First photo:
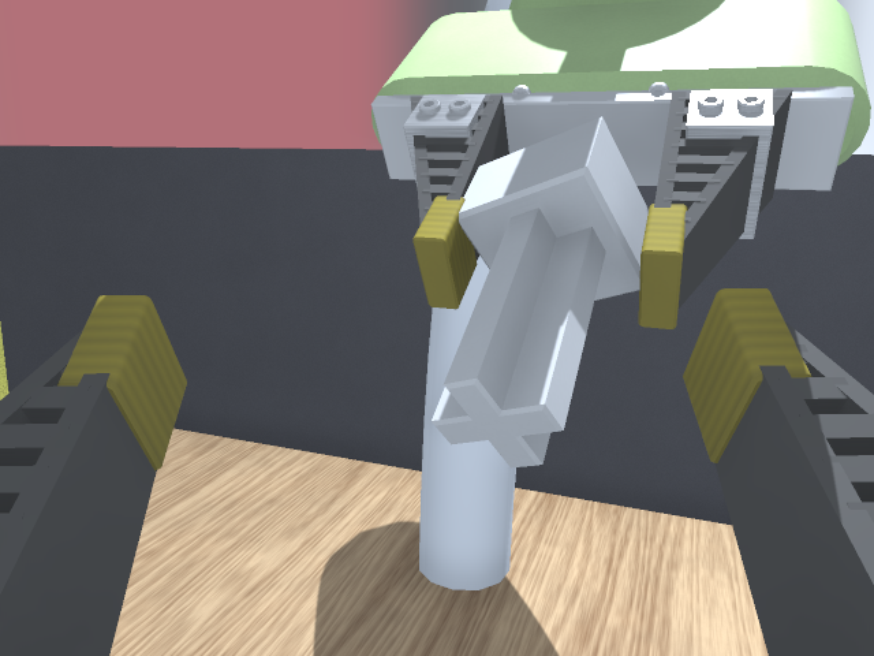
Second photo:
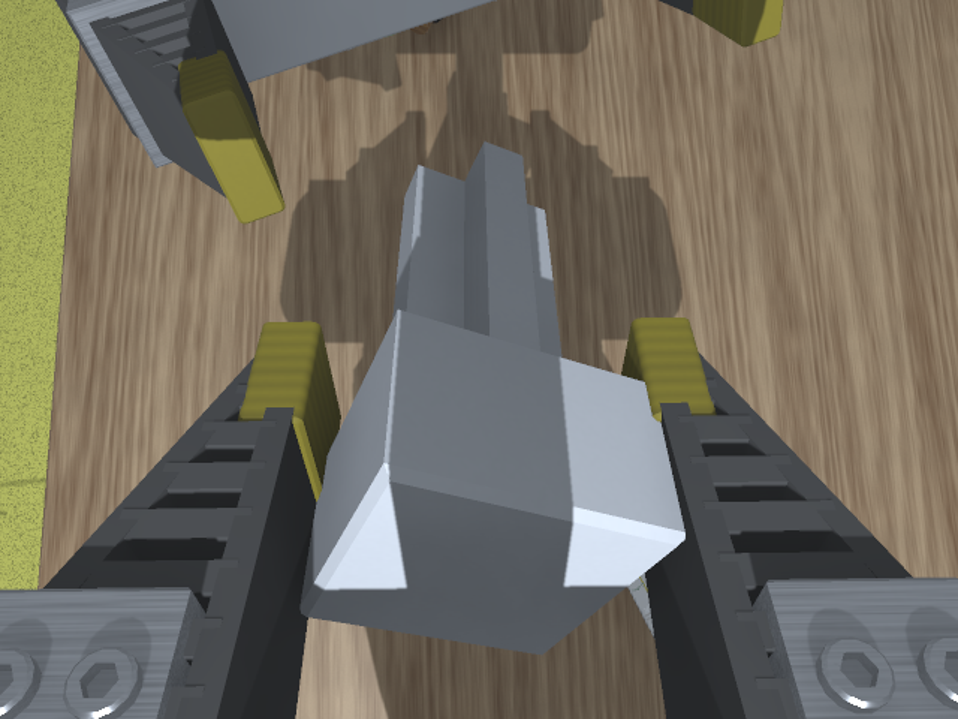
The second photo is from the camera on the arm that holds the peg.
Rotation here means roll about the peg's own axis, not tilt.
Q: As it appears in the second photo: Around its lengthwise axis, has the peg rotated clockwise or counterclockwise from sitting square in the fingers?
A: clockwise

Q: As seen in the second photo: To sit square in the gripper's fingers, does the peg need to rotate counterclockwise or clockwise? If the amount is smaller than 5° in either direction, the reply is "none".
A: counterclockwise

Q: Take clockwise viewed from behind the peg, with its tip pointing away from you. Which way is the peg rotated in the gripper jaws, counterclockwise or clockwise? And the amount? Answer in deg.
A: clockwise, 24°
